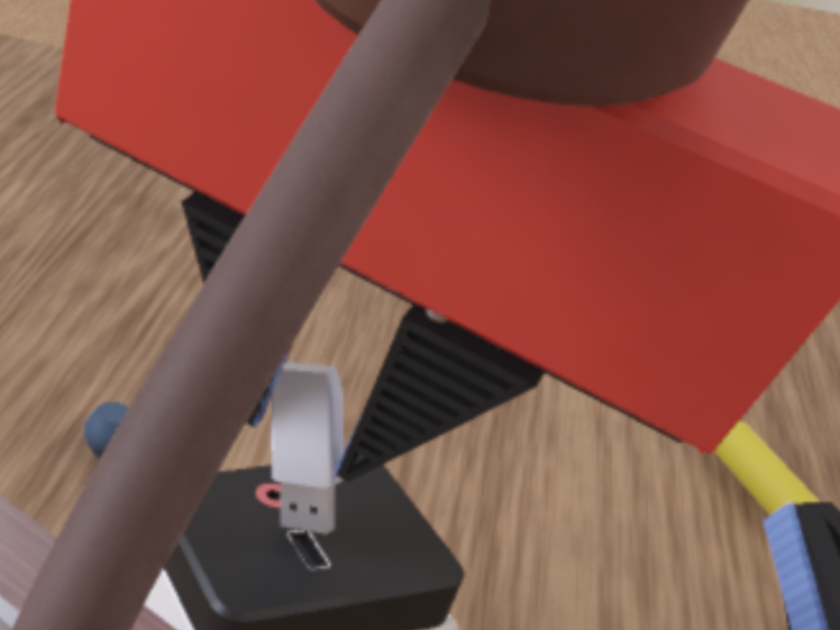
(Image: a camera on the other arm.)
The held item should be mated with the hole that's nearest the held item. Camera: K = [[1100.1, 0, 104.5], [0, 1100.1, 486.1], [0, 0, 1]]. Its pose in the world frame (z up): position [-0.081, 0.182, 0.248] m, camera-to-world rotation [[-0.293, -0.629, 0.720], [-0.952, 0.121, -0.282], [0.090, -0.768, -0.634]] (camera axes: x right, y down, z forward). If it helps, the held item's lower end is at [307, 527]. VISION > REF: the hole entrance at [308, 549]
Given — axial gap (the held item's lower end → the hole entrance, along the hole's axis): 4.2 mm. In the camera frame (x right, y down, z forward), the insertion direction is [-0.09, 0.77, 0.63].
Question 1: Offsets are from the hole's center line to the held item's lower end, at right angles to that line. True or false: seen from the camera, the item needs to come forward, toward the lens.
True

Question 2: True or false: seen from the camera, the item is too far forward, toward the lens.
False

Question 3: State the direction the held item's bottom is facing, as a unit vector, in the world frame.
[-0.35, -0.05, -0.93]

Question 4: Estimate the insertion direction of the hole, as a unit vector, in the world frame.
[0.00, 0.00, -1.00]

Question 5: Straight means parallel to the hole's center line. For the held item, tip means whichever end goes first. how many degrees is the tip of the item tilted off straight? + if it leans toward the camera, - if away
+15°

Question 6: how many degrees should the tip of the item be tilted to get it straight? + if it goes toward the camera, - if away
-15°

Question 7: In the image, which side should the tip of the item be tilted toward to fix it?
Left

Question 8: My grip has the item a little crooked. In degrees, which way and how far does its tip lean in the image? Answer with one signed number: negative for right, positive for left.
-14°

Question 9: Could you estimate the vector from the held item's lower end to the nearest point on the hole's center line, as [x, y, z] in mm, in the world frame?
[-3.1, 0.3, 0.0]

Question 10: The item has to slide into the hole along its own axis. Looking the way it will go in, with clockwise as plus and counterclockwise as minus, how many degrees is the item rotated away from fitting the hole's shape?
-40°

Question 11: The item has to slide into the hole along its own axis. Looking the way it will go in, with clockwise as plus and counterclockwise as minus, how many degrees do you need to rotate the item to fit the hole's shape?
+40°

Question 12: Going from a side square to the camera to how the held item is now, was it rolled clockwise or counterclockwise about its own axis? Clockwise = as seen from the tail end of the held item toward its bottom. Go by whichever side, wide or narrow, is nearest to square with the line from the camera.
clockwise

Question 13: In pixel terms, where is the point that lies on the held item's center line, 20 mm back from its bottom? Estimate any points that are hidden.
[307, 448]

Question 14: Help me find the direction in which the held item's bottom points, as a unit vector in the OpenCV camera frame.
[0.07, 0.93, 0.35]

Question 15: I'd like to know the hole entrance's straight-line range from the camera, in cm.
26.7 cm

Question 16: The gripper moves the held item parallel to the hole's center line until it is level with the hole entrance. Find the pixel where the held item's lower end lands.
[303, 540]

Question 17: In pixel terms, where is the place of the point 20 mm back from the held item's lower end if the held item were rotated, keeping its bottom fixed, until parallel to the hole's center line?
[325, 461]
